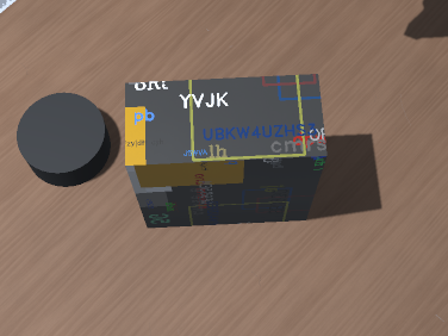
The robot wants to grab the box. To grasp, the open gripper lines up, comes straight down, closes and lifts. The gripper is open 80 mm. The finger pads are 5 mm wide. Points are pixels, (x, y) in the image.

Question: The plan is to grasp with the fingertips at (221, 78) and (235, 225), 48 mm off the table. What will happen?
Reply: It's held firmly, and lifts cleanly.
